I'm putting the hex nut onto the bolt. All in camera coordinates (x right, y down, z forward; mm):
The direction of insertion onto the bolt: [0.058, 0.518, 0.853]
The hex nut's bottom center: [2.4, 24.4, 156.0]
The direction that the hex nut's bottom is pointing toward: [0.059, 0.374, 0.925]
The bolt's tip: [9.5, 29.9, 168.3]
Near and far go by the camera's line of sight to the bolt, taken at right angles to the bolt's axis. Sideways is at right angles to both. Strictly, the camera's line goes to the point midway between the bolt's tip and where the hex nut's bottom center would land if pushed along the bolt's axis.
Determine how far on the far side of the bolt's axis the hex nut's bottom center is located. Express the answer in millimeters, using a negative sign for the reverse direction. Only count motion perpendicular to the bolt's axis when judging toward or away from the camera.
-1.4
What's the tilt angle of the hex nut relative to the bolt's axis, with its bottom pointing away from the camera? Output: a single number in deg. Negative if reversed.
9.2
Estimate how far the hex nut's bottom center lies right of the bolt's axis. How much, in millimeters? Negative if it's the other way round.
-6.4
